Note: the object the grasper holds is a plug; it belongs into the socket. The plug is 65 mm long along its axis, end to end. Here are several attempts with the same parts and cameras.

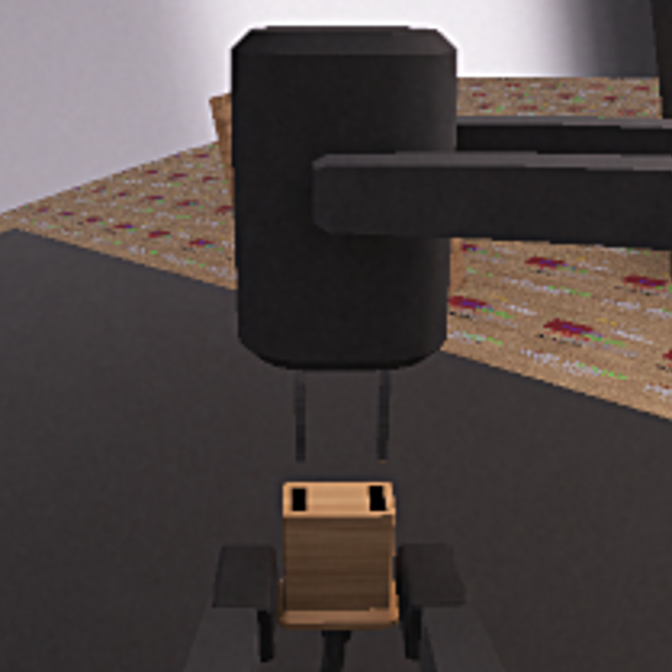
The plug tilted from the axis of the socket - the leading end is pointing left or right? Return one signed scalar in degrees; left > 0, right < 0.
0
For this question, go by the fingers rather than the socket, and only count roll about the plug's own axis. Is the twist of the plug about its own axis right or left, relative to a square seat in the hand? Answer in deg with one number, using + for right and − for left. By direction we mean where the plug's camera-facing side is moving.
0
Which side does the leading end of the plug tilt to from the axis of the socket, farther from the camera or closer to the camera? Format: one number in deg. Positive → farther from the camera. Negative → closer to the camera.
0
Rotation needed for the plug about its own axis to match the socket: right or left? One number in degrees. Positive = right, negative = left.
0

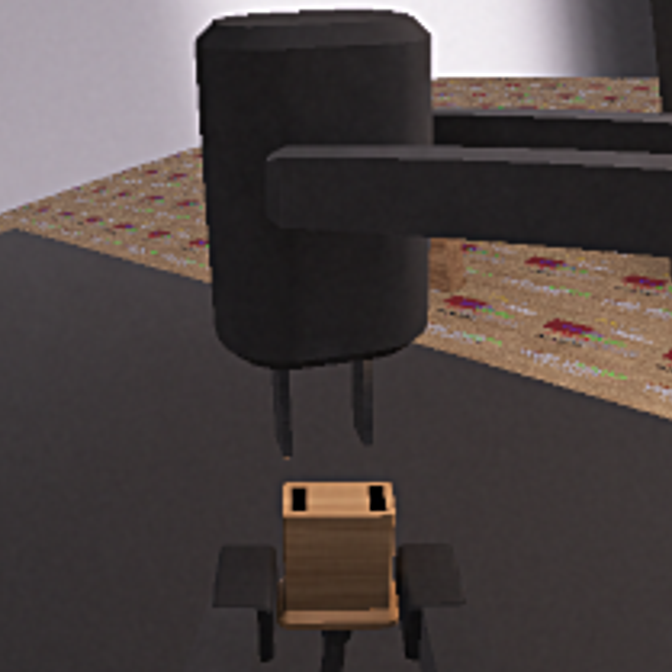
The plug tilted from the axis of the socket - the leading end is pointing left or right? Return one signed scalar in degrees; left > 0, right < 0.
-1
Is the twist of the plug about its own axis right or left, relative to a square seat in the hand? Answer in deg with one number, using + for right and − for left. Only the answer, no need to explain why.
18
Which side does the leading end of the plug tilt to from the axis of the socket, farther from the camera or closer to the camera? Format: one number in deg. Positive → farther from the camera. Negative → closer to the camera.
3
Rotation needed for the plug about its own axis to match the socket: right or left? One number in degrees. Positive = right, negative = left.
-13

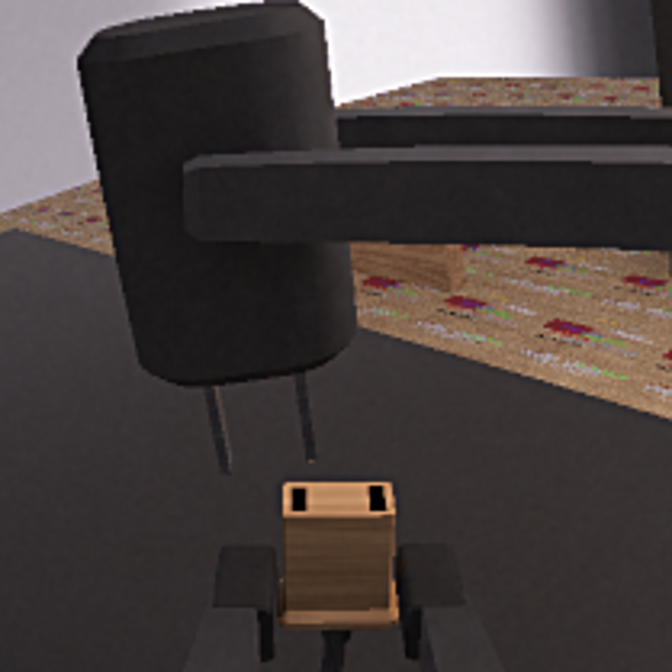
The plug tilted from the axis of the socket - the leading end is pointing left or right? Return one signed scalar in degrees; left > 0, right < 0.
-6
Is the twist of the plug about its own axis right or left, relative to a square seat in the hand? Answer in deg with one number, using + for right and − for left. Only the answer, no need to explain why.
-2
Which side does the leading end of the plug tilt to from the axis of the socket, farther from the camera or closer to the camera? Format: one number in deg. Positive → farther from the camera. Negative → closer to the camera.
4
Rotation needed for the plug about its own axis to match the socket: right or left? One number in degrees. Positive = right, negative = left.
-5
